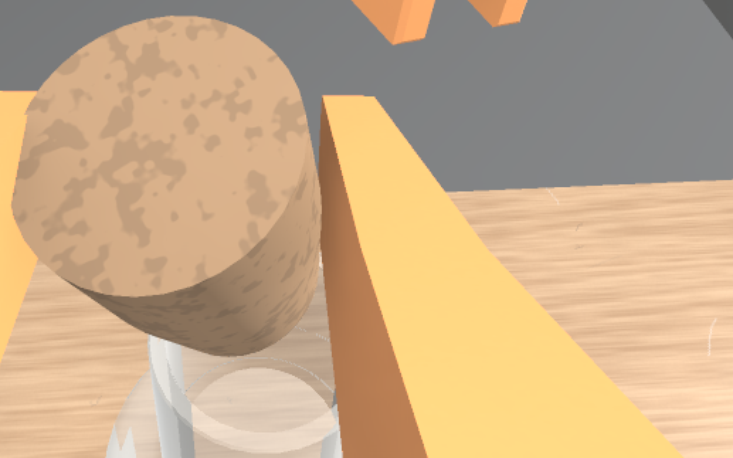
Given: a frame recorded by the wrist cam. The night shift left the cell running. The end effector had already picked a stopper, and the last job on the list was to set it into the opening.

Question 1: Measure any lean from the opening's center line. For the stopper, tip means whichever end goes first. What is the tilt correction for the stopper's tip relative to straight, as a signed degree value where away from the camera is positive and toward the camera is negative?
-15°
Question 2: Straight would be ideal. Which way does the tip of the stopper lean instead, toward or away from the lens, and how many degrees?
Away from the lens, 15°
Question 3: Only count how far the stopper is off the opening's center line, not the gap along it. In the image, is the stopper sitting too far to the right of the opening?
No
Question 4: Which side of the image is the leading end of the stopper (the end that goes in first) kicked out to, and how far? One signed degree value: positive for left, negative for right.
-11°
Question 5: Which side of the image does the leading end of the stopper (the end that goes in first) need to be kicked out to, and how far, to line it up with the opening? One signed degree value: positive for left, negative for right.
11°
